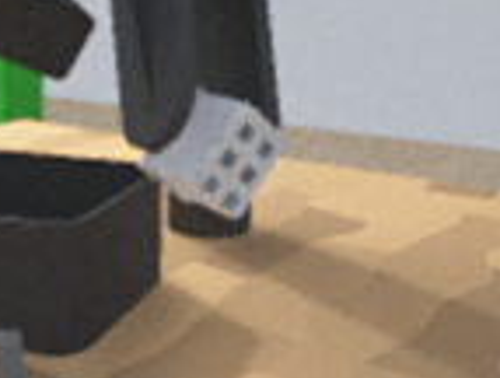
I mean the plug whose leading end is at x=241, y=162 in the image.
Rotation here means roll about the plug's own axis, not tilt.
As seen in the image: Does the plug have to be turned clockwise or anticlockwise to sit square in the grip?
Anticlockwise

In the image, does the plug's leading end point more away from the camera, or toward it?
Toward

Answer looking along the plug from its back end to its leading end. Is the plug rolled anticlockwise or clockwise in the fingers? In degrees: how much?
Anticlockwise, 16 deg
